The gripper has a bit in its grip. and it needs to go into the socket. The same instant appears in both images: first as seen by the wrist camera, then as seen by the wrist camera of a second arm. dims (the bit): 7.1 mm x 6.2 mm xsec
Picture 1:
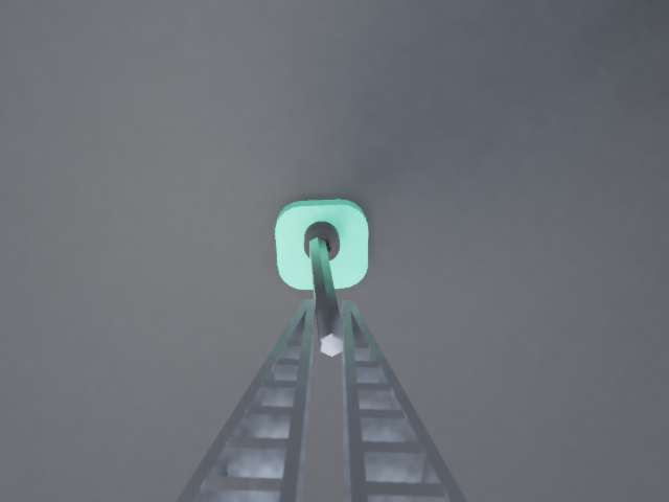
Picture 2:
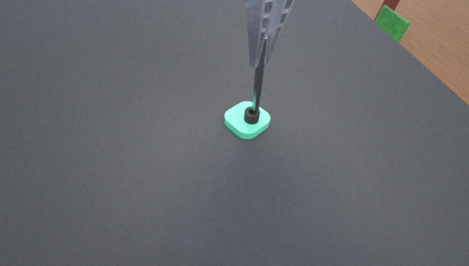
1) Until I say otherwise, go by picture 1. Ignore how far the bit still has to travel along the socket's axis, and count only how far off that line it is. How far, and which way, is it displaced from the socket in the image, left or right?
2 mm left
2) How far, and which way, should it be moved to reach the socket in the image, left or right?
2 mm right
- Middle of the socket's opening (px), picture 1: [322, 246]
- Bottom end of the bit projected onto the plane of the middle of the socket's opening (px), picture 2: [255, 111]
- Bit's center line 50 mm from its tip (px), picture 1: [327, 313]
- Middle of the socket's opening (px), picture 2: [252, 111]
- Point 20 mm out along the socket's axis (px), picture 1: [323, 267]
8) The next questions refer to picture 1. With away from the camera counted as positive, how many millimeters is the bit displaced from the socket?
-2 mm
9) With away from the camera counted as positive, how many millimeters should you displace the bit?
2 mm
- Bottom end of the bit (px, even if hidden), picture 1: [317, 245]
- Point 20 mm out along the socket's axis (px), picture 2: [254, 94]
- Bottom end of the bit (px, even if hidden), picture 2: [255, 108]
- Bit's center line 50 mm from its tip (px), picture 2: [260, 58]
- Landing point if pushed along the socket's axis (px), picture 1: [317, 241]
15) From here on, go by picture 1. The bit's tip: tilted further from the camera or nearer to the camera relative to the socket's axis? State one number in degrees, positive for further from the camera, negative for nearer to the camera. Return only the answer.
-1.0
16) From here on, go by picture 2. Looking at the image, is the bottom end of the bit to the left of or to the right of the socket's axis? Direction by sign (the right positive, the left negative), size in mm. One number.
3
